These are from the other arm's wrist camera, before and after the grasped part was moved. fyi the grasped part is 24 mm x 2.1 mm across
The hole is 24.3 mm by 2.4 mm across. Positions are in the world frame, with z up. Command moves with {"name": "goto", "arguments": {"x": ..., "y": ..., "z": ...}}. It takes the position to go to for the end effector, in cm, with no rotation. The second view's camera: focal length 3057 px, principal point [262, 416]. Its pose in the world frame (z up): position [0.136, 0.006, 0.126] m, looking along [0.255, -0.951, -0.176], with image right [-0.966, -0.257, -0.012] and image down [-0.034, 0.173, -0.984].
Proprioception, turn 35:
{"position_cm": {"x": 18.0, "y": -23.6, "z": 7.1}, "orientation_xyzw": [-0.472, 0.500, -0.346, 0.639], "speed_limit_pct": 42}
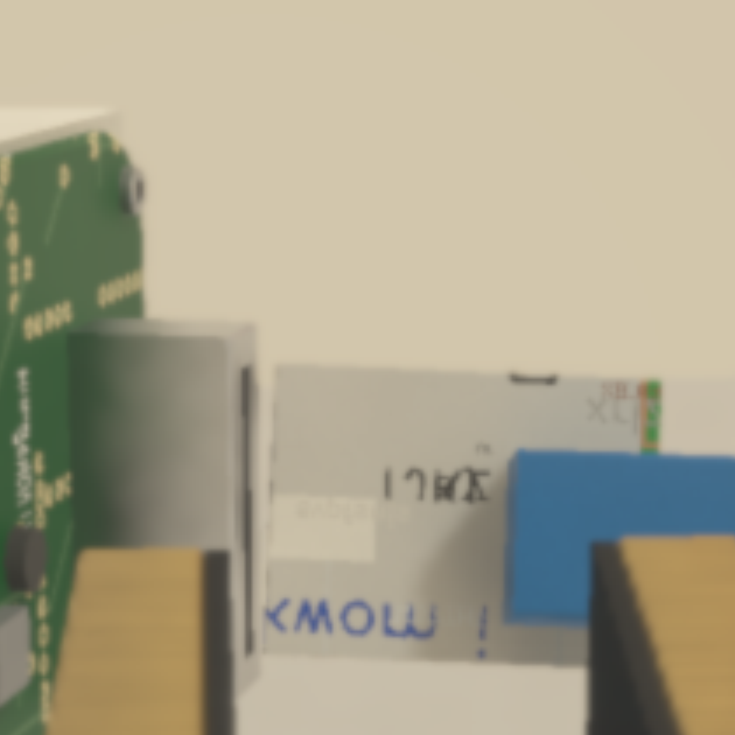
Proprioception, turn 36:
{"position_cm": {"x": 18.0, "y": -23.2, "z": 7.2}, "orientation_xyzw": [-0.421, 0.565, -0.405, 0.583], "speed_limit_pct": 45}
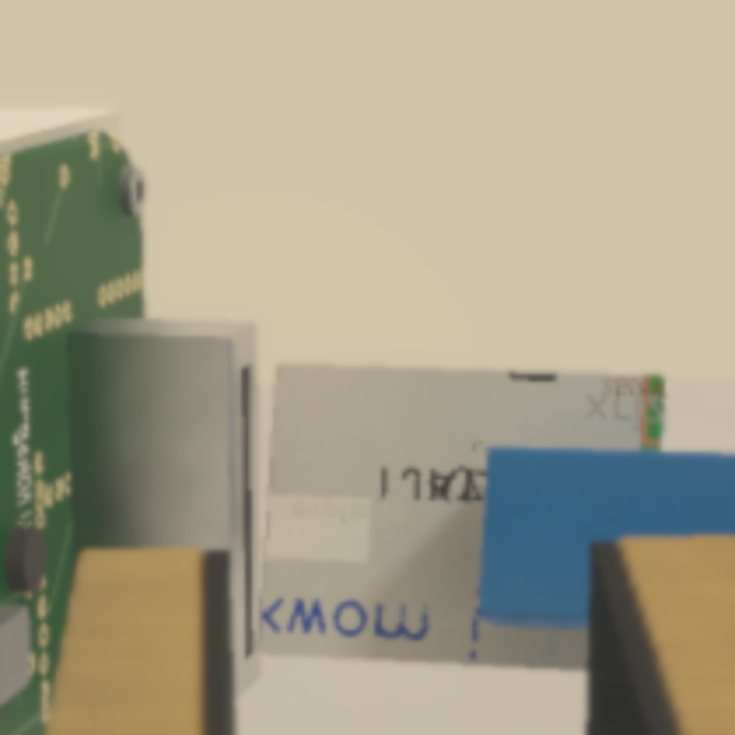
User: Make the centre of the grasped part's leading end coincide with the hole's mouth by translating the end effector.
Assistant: {"name": "goto", "arguments": {"x": 18.1, "y": -23.0, "z": 7.2}}
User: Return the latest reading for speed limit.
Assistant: 45%
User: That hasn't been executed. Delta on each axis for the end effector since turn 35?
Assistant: {"x": 0.0, "y": 0.4, "z": 0.1}
